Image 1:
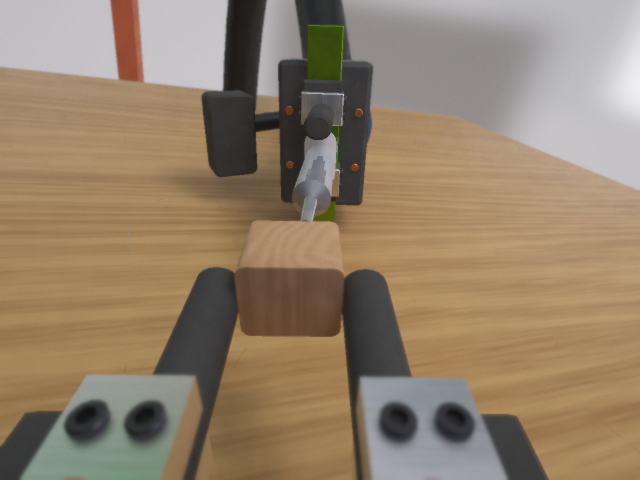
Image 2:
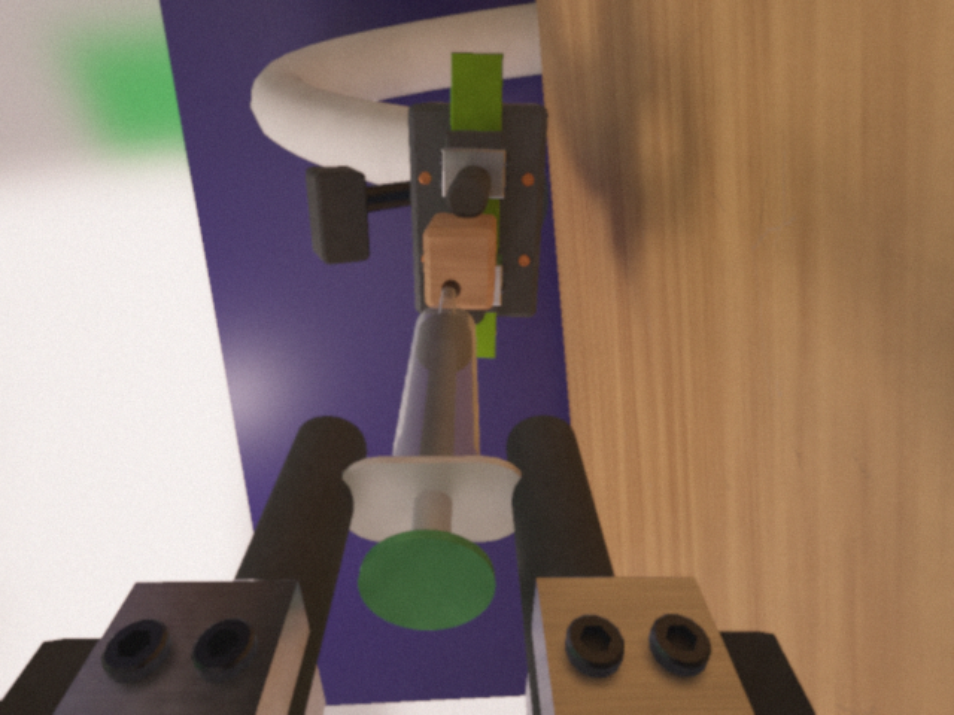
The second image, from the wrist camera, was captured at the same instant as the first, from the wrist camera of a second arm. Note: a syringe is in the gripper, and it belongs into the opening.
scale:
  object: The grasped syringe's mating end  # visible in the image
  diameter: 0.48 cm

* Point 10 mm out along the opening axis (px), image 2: (447,300)
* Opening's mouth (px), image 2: (451,289)
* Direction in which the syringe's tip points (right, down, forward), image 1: [-0.06, 0.45, -0.89]
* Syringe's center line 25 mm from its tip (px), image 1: (311,197)
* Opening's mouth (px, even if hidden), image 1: (313,243)
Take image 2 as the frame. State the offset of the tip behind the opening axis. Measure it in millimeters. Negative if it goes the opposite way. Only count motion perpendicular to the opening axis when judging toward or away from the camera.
-3
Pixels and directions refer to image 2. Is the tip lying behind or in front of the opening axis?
In front
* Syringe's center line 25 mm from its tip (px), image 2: (445,332)
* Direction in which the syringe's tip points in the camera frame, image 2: [-0.02, -0.49, 0.87]
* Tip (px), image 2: (448,292)
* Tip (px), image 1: (305,225)
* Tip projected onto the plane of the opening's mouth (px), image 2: (452,280)
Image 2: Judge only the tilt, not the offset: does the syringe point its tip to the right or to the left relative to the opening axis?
Left
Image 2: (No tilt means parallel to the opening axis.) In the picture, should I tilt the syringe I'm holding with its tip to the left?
No
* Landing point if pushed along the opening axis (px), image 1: (304,243)
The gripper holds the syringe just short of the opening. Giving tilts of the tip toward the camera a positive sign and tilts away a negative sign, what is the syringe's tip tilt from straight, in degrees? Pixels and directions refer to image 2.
+3°
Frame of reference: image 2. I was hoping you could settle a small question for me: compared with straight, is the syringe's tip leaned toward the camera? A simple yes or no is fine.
Yes
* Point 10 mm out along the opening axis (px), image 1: (314,226)
